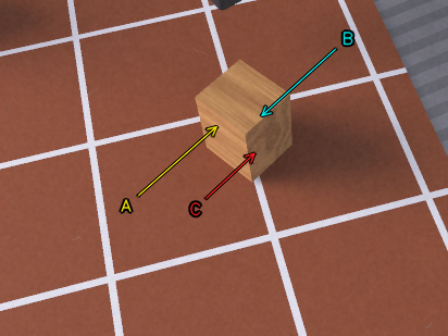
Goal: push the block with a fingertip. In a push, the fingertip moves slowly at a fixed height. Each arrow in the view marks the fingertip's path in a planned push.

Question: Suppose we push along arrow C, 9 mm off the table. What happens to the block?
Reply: It slides, and turns counterclockwise by about 25° (seen from above).
